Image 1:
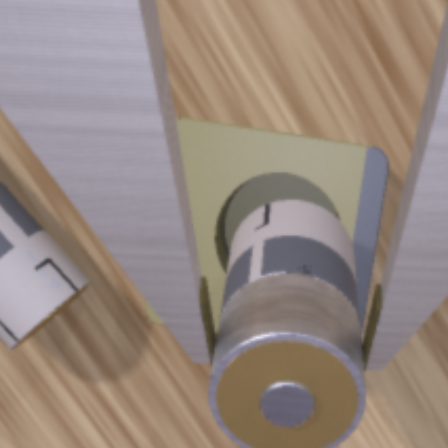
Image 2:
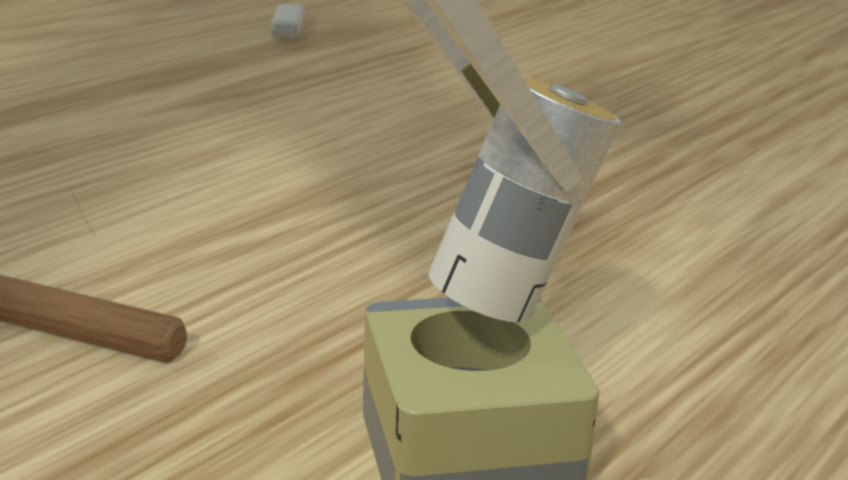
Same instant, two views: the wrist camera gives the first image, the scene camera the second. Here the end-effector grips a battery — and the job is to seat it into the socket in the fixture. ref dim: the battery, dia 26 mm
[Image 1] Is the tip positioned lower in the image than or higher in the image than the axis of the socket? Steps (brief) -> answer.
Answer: Tip at (292, 258), socket at (279, 239)
Gap along the axis ≈ 9.7 mm
Pushed straight in, it lands at (292, 252)
Its miss has a component of 13.2 px down in the image
Scale that way ≈ 4.63 px/mm
Offset = 13.2 / 4.63 = 2.9 mm
Answer: Lower
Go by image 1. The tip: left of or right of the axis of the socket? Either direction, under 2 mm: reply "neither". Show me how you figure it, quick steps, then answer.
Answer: Tip at (292, 258), socket at (279, 239)
Gap along the axis ≈ 9.7 mm
Pushed straight in, it lands at (292, 252)
Its miss has a component of 13.8 px right
Scale that way ≈ 4.53 px/mm
Offset = 13.8 / 4.53 = 3.0 mm
Answer: Right
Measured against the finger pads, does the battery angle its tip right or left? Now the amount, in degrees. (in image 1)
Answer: 0 degrees
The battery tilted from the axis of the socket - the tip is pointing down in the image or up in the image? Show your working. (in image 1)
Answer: Tip at (292, 258)
50 mm back along its center line: (287, 401)
If it were straight, that would be at (287, 296)
The difference has a component of 108.9 px down in the image
At about 6.19 px/mm, that's 108.9 / 6.19 = 17.6 mm
Its rear end leans asin(17.6 / 50) = 21° that way, so its tip points up in the image
Answer: Up
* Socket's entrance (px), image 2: (470, 339)
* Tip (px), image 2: (479, 295)
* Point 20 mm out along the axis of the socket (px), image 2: (476, 262)
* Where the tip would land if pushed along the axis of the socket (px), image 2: (476, 331)
